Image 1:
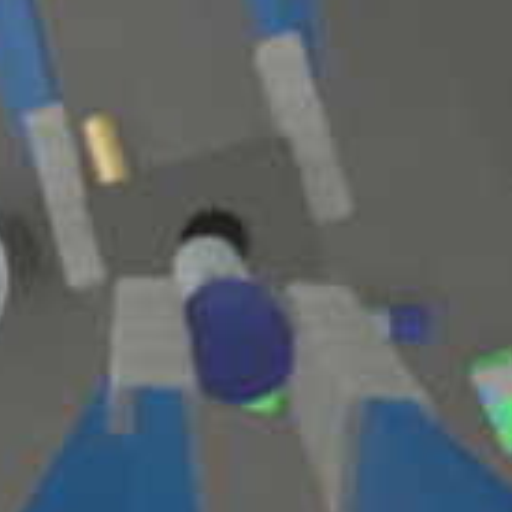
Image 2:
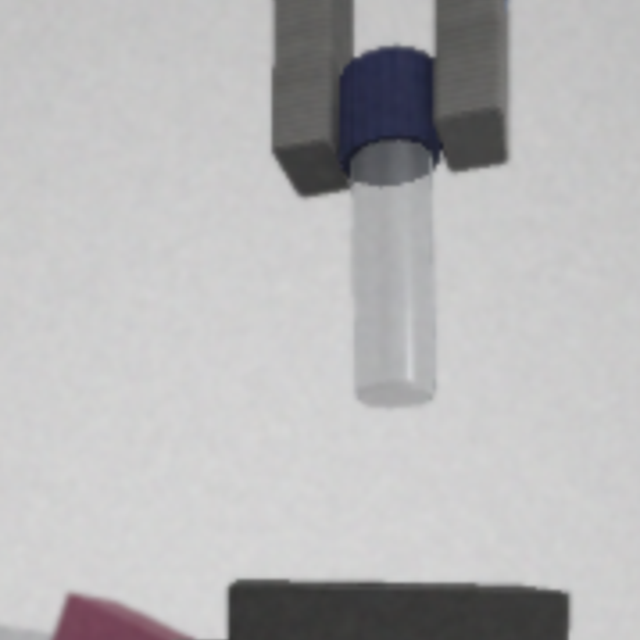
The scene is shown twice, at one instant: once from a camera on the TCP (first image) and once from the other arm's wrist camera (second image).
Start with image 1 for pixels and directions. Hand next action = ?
Tilt the held test tube's tail end 4° left and 6° up in the image, pivoting on its tip. Move the held test tube 3 mm right and 2 mm up in the image. Then push it straight in.
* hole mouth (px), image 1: [215, 243]
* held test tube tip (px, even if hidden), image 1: [206, 267]
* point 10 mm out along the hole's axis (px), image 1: [216, 248]
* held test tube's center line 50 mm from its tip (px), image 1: [237, 348]
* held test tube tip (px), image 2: [395, 398]
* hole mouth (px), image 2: [372, 584]
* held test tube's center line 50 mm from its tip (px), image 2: [389, 91]
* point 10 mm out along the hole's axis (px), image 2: [373, 520]
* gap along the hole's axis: 29 mm
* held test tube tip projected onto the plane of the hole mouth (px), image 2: [390, 584]
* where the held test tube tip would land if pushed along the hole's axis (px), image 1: [202, 250]
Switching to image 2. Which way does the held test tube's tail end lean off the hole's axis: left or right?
left
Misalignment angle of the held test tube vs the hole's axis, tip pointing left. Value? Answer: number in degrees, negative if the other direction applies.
-3
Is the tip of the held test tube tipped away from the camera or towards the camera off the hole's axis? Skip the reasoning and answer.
towards
